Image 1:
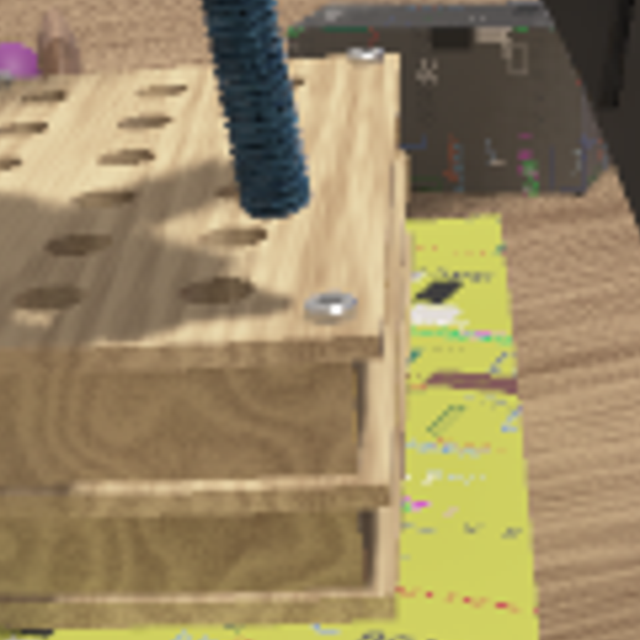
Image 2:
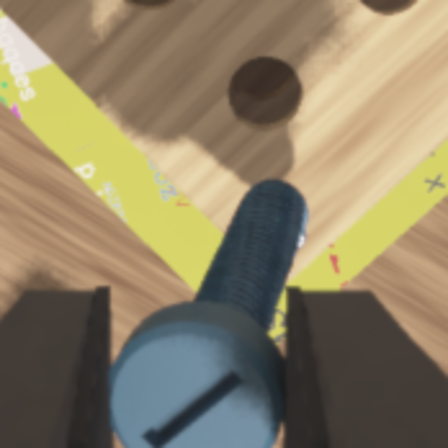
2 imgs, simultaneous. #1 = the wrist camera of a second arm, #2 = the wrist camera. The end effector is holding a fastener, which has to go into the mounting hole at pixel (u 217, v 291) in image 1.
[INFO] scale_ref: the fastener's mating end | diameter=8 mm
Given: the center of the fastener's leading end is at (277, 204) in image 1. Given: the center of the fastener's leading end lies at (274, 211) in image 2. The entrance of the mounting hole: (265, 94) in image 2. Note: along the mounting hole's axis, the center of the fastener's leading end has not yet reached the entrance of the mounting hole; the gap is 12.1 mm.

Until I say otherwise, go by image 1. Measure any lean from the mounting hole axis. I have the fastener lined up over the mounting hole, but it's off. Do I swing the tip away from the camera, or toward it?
Toward the camera.
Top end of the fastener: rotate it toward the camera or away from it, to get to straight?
Away
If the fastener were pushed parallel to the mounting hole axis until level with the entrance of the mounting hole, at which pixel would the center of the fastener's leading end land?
(285, 308)
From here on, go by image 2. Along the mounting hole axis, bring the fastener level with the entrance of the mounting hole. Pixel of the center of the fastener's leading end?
(270, 183)
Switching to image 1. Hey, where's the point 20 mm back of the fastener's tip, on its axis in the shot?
(244, 35)
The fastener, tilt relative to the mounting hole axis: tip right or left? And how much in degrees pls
Right, 6°
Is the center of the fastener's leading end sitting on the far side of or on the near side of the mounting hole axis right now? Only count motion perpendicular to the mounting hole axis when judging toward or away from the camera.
Near side
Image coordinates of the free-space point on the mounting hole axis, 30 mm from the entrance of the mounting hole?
(194, 33)
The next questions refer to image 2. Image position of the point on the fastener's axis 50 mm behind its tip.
(193, 405)
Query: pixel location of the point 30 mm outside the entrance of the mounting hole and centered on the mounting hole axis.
(276, 155)
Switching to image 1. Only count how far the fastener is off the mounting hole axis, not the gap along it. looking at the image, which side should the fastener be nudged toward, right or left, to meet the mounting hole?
left
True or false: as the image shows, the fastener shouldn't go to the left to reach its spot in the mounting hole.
False
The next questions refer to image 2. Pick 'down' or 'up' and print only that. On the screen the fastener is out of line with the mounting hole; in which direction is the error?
down
